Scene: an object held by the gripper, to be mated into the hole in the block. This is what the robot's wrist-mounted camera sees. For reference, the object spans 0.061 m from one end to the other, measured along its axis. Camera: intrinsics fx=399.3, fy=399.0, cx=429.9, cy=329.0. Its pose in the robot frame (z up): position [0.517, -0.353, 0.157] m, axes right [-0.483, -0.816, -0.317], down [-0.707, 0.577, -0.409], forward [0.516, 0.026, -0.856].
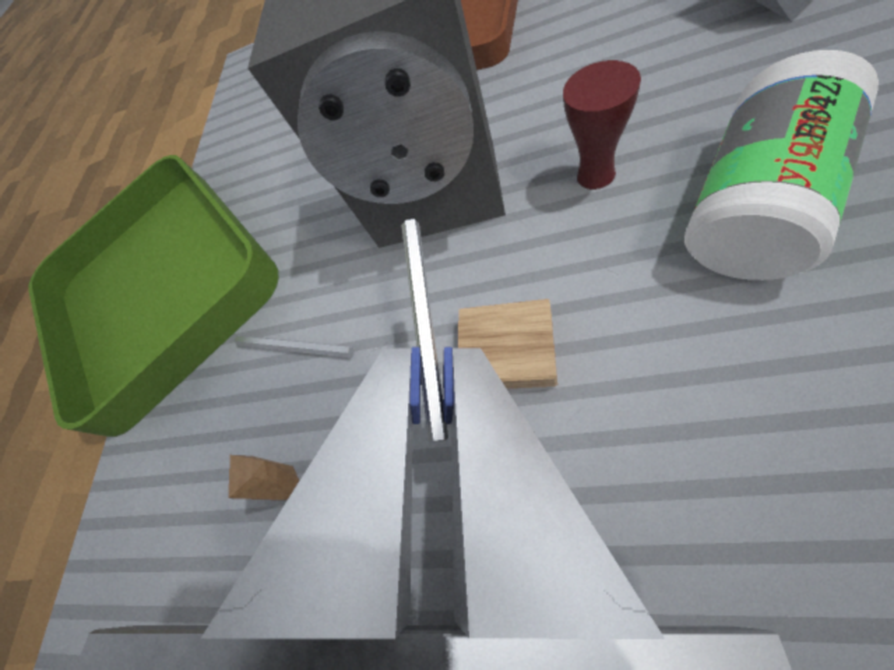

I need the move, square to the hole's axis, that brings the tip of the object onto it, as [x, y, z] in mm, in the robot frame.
[1.0, 1.8, 1.6]
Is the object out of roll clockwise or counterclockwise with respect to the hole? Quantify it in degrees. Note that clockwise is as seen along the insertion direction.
18° clockwise
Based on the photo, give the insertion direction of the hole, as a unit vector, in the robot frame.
[0.89, -0.46, 0.00]
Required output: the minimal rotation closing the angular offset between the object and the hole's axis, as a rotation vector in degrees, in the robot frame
[6, 11, -1]
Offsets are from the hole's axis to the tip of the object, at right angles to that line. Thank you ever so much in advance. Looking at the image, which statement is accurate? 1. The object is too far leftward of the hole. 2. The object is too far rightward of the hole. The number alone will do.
2
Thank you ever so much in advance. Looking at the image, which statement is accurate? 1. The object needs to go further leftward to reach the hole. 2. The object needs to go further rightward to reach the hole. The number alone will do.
1
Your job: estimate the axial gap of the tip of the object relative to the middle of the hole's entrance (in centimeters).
2.82
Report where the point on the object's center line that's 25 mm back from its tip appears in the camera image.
(420, 305)
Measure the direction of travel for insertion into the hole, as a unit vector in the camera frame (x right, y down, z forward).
[-0.05, -0.89, 0.45]
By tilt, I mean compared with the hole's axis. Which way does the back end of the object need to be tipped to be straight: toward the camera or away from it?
The back end needs to be tipped toward the camera.
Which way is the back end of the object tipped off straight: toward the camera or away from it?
The back end is tipped away from the camera.
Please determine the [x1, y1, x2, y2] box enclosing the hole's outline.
[391, 145, 408, 159]
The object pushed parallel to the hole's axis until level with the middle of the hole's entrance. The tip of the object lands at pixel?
(407, 154)
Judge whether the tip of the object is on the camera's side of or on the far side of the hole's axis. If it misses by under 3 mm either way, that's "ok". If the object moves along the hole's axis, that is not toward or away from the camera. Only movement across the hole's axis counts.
ok
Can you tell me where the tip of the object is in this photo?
(410, 223)
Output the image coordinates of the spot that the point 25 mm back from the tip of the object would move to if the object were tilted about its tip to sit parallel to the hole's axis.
(412, 298)
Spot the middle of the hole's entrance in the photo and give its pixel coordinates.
(399, 152)
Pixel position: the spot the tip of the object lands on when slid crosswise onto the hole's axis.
(401, 221)
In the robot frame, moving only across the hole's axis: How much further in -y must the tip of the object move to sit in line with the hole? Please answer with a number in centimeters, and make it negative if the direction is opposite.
-0.18
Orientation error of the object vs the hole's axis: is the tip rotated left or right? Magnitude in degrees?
5° left
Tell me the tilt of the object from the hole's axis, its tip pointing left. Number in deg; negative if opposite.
5
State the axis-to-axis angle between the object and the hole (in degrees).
12
